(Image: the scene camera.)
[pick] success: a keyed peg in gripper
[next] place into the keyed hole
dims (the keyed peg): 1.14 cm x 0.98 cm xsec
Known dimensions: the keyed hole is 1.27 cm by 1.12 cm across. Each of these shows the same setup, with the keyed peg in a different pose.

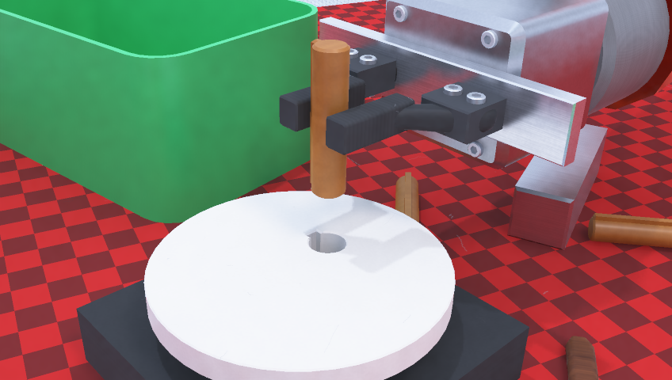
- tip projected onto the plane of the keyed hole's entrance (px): (327, 241)
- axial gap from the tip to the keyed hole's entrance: 17.0 mm

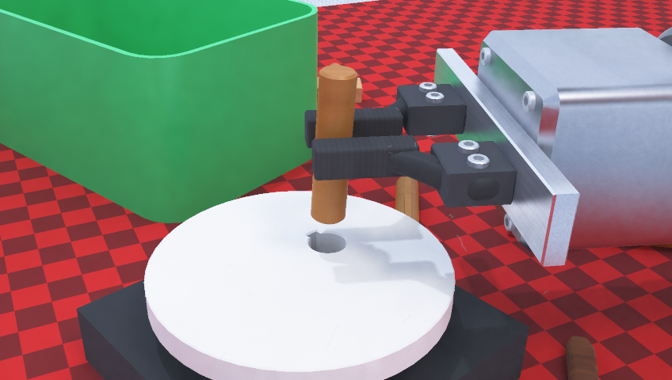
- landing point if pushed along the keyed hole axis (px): (327, 251)
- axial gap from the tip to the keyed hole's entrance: 11.8 mm

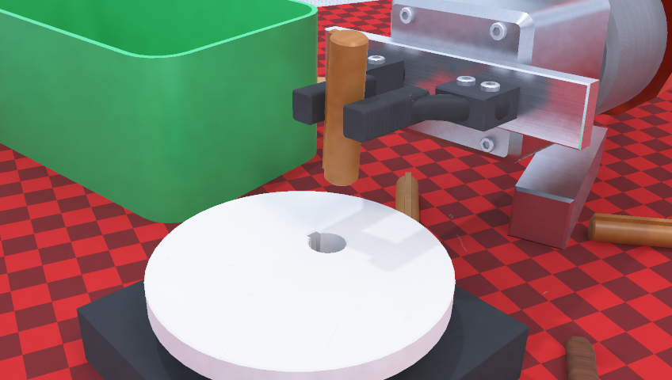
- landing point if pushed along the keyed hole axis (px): (339, 236)
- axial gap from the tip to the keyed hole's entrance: 19.9 mm

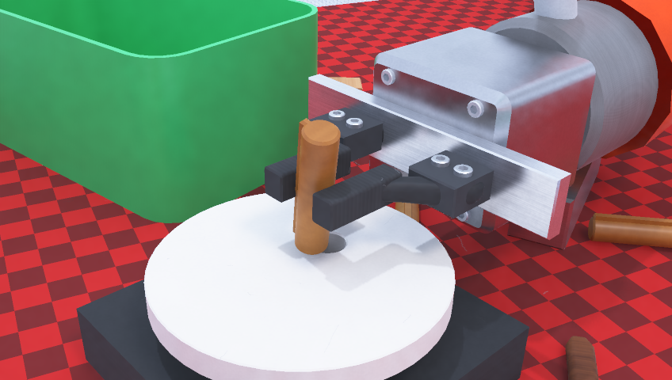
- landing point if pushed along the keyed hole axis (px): (311, 247)
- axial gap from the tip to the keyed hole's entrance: 1.4 mm

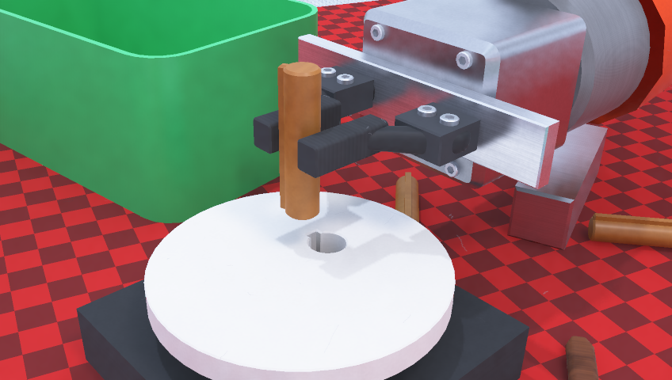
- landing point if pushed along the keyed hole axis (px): (302, 247)
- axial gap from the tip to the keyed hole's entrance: 11.9 mm
